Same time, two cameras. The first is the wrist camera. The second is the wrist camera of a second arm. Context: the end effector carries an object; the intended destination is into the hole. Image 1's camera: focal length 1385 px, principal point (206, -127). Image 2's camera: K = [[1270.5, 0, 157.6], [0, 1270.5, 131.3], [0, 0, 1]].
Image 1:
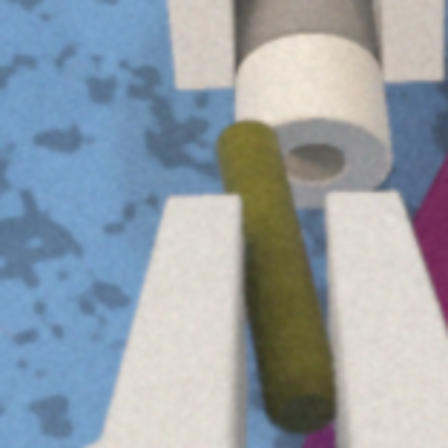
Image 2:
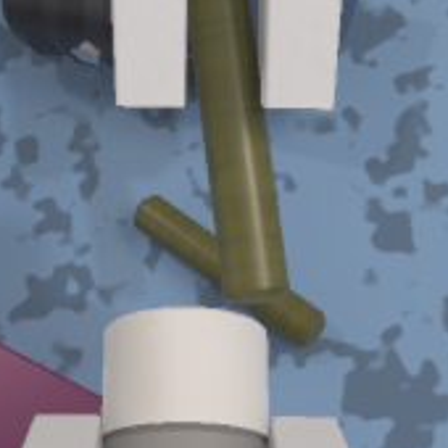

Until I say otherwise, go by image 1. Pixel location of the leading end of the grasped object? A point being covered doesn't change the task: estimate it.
(245, 139)
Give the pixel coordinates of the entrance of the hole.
(314, 165)
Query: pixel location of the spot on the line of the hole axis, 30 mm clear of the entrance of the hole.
(331, 407)
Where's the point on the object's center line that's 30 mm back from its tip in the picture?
(289, 335)
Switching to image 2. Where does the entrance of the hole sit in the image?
(185, 330)
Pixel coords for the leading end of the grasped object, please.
(258, 301)
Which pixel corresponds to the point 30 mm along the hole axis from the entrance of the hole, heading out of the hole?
(186, 95)
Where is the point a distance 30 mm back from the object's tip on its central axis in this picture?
(222, 36)
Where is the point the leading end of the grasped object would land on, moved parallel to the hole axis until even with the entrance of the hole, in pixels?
(258, 312)
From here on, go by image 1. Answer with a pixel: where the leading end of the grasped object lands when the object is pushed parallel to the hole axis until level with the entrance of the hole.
(245, 130)
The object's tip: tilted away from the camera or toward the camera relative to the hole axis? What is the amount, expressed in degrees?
away, 14°
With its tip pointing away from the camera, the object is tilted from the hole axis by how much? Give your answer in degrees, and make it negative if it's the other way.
+14
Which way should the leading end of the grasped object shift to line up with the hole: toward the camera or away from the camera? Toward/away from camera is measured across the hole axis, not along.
away
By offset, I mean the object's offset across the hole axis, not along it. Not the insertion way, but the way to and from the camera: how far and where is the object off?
6.9 mm too close to the camera
